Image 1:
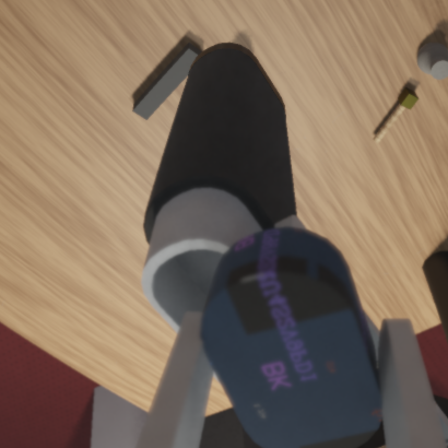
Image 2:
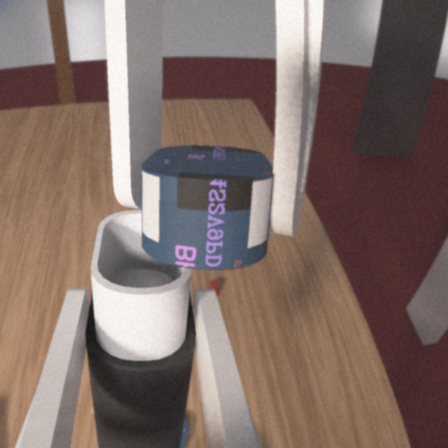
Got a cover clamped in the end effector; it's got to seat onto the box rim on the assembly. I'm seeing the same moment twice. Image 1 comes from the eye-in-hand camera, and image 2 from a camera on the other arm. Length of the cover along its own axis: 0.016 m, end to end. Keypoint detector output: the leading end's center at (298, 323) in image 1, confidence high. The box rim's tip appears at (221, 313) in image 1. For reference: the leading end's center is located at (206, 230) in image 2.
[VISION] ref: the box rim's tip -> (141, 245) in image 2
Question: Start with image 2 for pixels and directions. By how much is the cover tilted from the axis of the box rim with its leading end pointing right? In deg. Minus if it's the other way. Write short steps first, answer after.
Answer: Leading end at (206, 230)
10 mm back along its center line: (208, 187)
If it were straight, that would be at (209, 190)
The difference has a component of 0.9 px left
At about 4.57 px/mm, that's 0.9 / 4.57 = 0.2 mm
Its tail end leans asin(0.2 / 10) = 1° that way, so its leading end points right
=> 1
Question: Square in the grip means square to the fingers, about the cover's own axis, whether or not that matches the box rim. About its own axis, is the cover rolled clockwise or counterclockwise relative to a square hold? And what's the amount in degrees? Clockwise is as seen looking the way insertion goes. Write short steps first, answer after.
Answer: Across its leading end, its midline runs from (149, 227) to (263, 234)
Square in the fingers, that would run from (156, 221) to (261, 241)
So it's rolled about 20° counterclockwise
=> 20 degrees counterclockwise
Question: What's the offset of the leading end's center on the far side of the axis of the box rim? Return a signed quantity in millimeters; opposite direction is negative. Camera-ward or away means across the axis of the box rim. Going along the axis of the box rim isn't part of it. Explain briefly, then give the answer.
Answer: Image 2: leading end at (206, 230), box rim at (141, 245)
Image 1: leading end at (298, 323), box rim at (221, 313)
Let g be the gap along the axis, d the offset away from image 2's camera, and s the offset to the right in image 2
s ≈ 15.1 mm
In image 2 it looks 3.3 mm out along the axis: 0.86 g + 0.51 d - 0.05 s = 3.3
In image 1 it looks 1.1 mm out along the axis: 0.67 g - 0.64 d - 0.39 s = 1.1
Solving: g = 6.9 mm, d = -3.7 mm
=> -3.7
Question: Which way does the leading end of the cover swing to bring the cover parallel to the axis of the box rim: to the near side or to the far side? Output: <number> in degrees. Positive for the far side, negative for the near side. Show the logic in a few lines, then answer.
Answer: If it were straight, the cover would be seen about 61° from end-on
It's seen about 71° from end-on
Its tail end leans 71 - 61 = 10° to the far side, so its leading end points to the near side
=> 10
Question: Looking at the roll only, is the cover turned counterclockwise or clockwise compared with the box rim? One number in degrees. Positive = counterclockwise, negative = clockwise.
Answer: -11
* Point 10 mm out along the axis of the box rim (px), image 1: (219, 347)
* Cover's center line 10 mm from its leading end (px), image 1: (296, 355)
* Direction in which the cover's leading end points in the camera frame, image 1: [0.06, -0.43, 0.90]
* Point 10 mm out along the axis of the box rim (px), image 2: (141, 208)
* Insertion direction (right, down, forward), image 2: [0.02, 0.88, 0.48]
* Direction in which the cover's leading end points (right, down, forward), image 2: [0.02, 0.94, 0.34]
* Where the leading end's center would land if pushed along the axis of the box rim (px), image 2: (204, 256)
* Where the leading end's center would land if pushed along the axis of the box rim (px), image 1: (296, 301)
